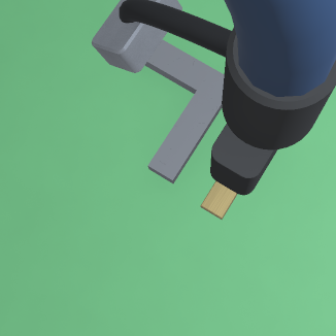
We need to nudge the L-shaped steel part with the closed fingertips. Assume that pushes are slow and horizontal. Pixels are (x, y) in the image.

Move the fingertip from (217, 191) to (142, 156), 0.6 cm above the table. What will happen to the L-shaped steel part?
It slides, and turns clockwise by about 25° (seen from above).
